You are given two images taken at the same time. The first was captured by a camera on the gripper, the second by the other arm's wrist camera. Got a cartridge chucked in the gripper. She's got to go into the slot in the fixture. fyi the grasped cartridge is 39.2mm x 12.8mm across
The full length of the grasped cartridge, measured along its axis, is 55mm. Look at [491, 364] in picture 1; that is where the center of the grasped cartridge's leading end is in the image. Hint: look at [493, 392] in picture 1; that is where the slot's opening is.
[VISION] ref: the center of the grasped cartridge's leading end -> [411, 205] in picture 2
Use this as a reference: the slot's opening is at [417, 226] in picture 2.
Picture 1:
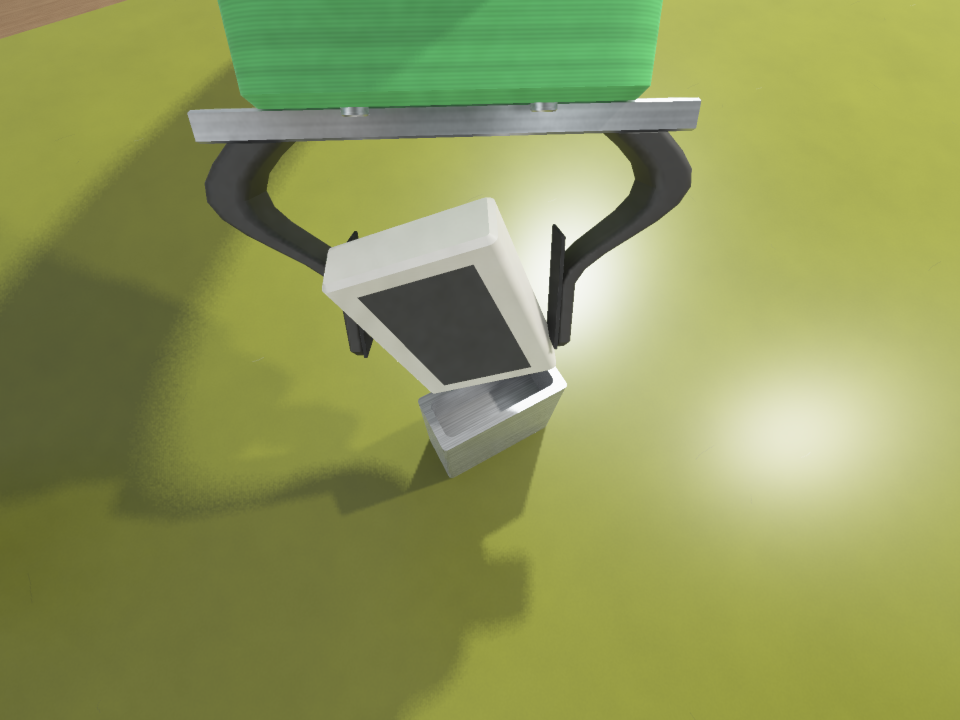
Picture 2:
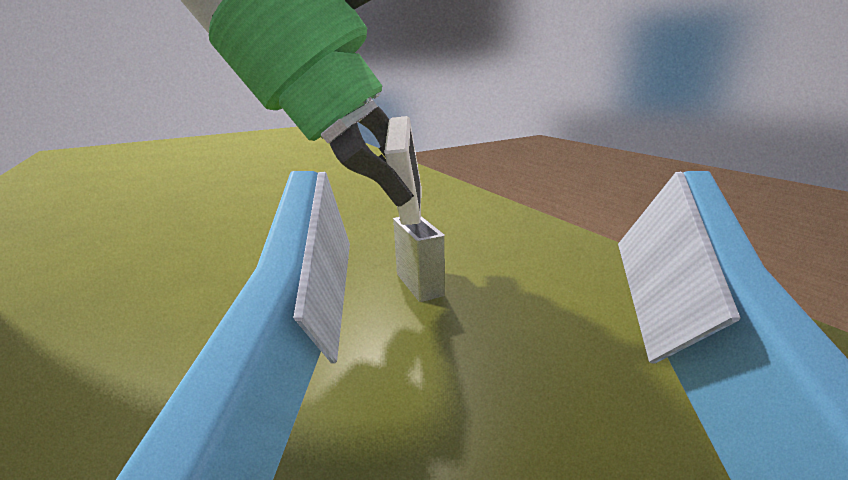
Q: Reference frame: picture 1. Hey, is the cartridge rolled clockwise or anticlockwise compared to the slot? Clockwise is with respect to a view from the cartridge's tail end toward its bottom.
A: clockwise
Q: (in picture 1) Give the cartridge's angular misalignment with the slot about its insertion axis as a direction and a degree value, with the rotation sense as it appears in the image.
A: clockwise 26 deg
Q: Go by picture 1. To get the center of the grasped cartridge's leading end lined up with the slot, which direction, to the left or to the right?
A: right
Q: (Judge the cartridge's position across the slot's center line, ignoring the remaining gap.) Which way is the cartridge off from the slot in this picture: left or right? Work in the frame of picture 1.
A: left
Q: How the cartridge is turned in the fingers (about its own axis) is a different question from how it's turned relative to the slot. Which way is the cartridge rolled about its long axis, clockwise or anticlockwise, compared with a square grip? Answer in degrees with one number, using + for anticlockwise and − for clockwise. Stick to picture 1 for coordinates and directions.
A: -1
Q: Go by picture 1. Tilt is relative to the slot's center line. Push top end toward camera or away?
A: toward
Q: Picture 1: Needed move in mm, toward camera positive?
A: 3.0 mm
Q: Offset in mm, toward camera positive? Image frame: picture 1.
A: -3.0 mm
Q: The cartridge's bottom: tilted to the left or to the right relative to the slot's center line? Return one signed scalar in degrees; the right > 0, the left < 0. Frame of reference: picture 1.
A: 21
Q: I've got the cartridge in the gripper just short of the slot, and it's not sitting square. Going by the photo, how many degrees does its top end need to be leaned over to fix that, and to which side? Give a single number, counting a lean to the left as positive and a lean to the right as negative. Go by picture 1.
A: -21°
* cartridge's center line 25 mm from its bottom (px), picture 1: [459, 320]
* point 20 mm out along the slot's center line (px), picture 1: [496, 367]
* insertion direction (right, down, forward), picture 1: [-0.02, 0.42, 0.91]
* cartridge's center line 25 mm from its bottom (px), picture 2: [405, 175]
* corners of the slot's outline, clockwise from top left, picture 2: [397, 218], [415, 215], [439, 234], [419, 238]
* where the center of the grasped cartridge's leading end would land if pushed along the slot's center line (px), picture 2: [412, 227]
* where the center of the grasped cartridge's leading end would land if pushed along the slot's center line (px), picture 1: [489, 383]
